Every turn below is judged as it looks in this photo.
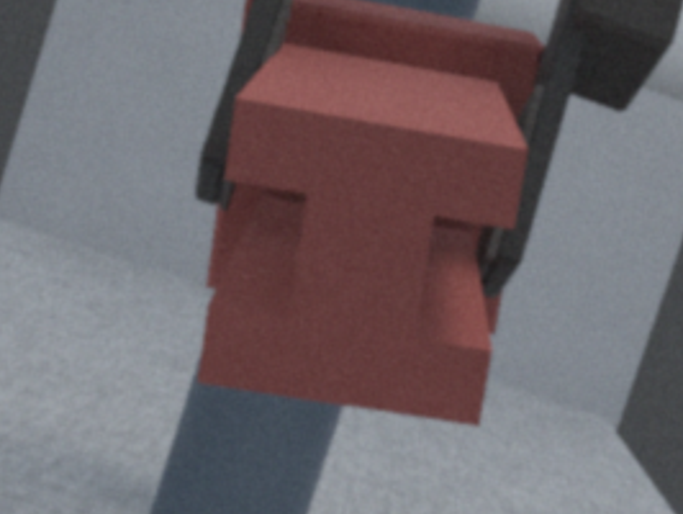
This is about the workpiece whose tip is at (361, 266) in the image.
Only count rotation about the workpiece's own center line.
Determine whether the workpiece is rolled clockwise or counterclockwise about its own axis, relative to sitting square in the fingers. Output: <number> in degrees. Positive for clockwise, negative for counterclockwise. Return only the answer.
-9
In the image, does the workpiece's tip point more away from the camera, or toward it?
toward
